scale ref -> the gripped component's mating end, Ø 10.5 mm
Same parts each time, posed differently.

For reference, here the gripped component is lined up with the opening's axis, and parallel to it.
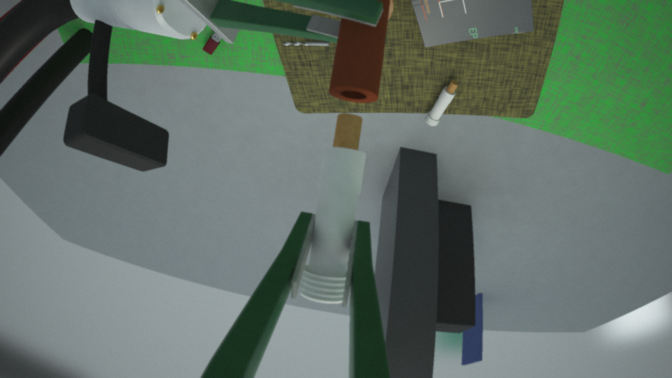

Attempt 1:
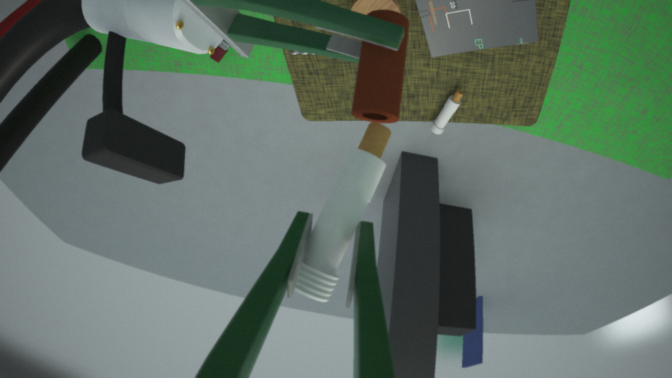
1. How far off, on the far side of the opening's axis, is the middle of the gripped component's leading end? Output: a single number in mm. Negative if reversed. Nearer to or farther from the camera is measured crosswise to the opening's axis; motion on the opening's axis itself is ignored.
-1

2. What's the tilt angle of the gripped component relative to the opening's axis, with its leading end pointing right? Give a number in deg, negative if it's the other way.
+15.5

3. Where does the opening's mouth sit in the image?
(374, 116)

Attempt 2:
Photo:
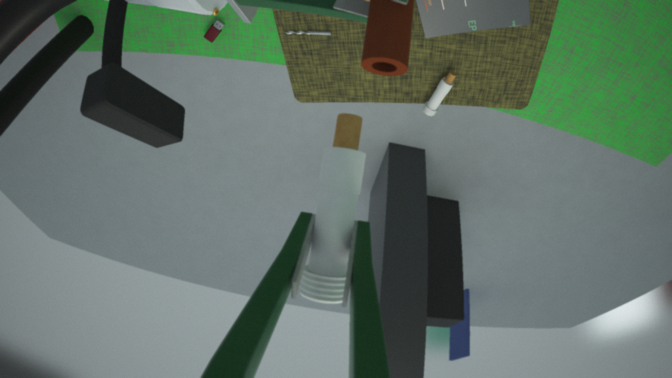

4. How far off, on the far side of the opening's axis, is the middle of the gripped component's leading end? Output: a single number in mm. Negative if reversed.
-5

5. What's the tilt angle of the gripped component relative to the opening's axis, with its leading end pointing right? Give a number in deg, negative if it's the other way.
0.0

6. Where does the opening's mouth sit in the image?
(384, 67)

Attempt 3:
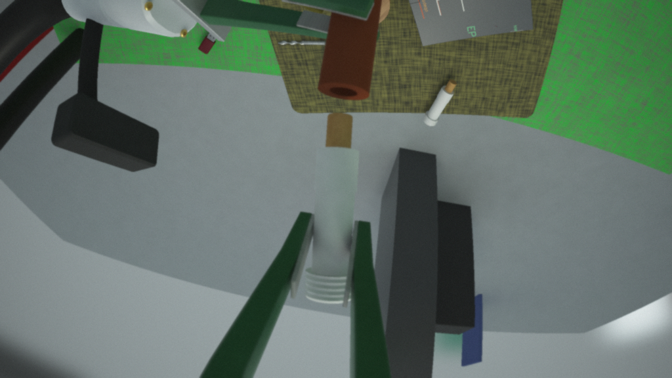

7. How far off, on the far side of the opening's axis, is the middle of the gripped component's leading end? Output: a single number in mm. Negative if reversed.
+6

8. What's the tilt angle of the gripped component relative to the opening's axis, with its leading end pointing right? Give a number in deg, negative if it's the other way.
-4.9

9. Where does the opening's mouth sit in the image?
(343, 92)

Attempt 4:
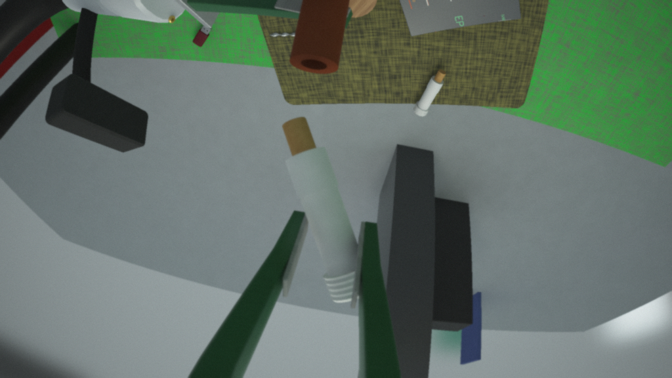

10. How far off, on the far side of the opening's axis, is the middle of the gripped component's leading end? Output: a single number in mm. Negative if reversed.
+2

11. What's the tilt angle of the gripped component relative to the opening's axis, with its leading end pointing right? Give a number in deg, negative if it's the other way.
-28.0

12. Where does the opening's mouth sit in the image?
(313, 64)
